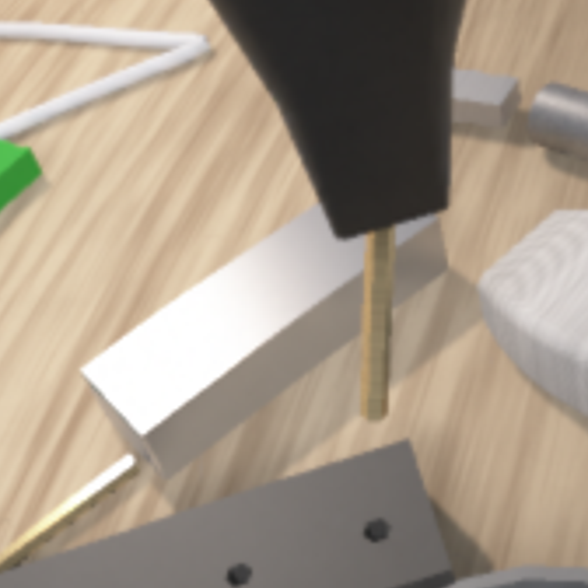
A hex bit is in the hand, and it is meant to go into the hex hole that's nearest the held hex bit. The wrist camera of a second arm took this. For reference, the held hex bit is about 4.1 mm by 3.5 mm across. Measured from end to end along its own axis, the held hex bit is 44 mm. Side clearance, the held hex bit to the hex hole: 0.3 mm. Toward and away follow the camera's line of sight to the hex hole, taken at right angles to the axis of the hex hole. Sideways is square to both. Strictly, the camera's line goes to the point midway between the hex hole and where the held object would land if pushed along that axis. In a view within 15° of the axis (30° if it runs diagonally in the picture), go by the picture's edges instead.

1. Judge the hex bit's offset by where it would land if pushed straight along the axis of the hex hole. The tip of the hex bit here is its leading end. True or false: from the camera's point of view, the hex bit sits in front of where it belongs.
False
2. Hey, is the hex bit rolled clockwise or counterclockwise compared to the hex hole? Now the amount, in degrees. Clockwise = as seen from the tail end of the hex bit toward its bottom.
Hard to tell from this view: somewhere between 32.0° clockwise and 8.0° counterclockwise. A closer look or another angle would help.
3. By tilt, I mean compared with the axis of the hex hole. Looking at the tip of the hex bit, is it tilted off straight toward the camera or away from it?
Toward
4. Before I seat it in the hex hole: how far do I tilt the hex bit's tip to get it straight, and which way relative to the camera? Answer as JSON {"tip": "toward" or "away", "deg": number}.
{"tip": "away", "deg": 13.1}
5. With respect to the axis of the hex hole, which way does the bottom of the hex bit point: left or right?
left
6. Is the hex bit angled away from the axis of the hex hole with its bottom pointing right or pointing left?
left
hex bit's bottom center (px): (374,416)
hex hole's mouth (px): (376,530)
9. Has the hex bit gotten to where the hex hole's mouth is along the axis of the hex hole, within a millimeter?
no
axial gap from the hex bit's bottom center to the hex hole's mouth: 23 mm
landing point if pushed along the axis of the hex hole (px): (403,505)
